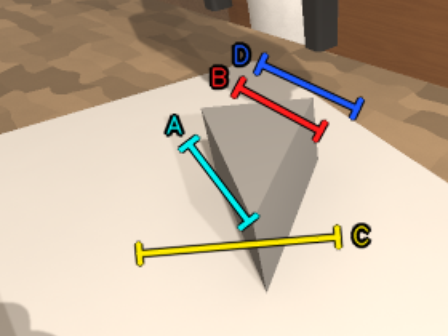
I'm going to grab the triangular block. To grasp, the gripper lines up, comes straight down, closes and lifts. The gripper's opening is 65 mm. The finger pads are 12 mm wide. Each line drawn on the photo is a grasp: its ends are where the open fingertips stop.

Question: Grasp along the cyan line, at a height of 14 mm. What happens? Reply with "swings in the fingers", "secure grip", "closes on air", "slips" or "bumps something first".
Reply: bumps something first
